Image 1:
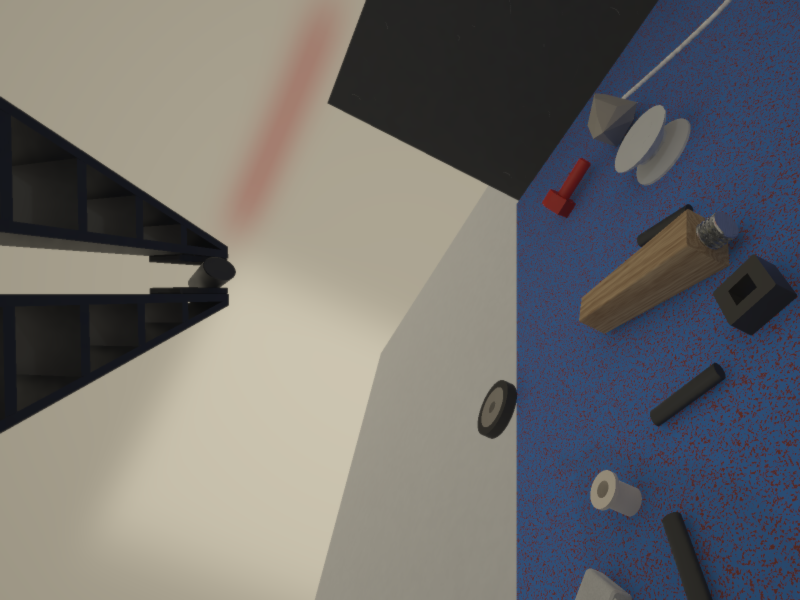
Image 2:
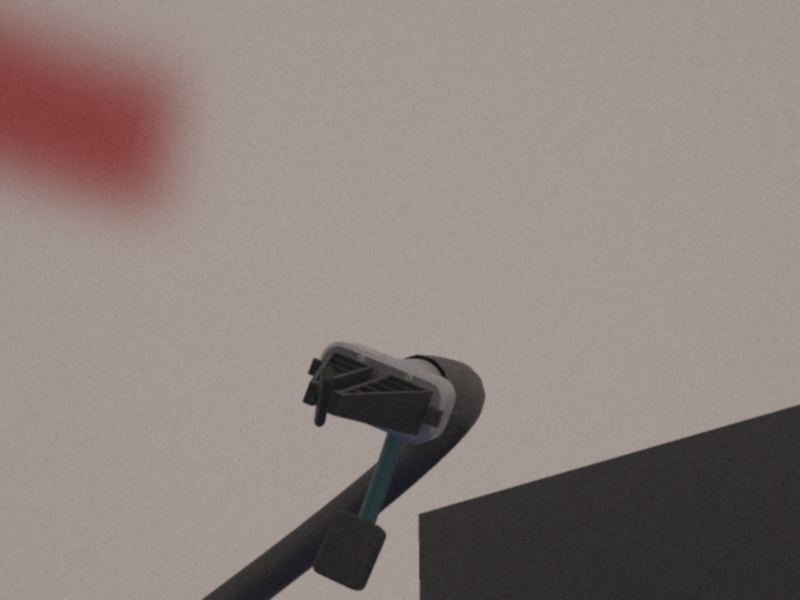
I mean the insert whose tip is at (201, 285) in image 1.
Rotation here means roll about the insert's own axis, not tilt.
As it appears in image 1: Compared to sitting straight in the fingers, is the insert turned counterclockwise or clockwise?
Clockwise
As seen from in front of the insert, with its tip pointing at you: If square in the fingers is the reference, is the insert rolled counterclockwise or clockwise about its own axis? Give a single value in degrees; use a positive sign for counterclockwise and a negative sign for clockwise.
21
